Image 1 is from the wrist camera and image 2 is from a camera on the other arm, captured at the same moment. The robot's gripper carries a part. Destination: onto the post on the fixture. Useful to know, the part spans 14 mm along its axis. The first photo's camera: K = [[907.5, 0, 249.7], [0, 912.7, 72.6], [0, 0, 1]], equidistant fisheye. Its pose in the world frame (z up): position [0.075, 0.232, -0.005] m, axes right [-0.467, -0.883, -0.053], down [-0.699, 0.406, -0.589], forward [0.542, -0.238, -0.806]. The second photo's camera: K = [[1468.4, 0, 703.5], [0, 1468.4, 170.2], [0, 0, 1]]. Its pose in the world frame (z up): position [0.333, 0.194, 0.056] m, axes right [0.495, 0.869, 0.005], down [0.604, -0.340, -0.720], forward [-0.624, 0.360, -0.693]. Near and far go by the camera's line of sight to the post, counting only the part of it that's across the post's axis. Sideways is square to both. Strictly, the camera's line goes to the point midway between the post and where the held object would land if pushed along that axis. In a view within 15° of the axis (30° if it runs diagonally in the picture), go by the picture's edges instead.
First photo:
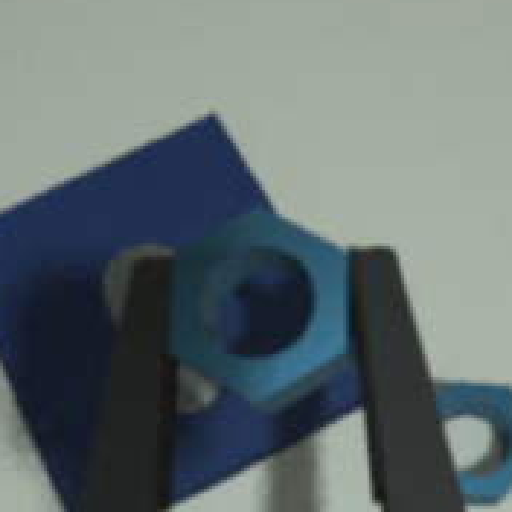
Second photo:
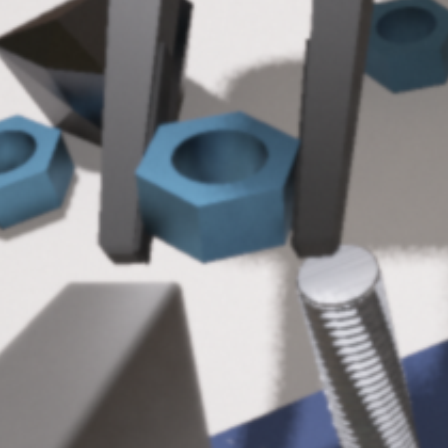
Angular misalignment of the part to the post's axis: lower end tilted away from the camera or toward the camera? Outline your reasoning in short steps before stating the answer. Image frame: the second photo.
Lower end at (224, 214)
10 mm back along its center line: (221, 172)
If it were straight, that would be at (212, 176)
The difference has a component of 2.7 px away from the camera
At about 3.64 px/mm, that's 2.7 / 3.64 = 0.7 mm
Its upper end leans asin(0.7 / 10) = 4° that way, so its lower end points toward the camera
Answer: toward
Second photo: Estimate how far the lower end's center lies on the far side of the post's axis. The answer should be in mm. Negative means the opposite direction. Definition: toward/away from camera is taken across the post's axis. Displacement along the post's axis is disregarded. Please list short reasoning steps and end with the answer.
The second photo: lower end at (224, 214), post at (337, 273)
The first photo: lower end at (271, 322), post at (146, 283)
Let g be the gap along the axis, d the offset away from the second photo's camera, and s the offset to the right in the second photo
s ≈ -16.6 mm
In the second photo it looks 15.7 mm out along the axis: 0.69 g + 0.72 d + 0.03 s = 15.7
In the first photo it looks -12.9 mm out along the axis: 0.42 g - 0.91 d + 0.03 s = -12.9
Solving: g = 6.2 mm, d = 16.5 mm
Answer: 16.5
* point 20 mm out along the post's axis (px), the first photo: (126, 231)
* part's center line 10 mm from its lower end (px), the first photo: (261, 307)
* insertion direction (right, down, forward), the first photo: [0.05, 0.59, 0.81]
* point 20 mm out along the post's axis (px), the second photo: (318, 197)
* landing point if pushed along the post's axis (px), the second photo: (232, 237)
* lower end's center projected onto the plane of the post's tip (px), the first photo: (273, 335)
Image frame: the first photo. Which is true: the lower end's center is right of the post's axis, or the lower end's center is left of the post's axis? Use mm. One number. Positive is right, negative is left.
18.2
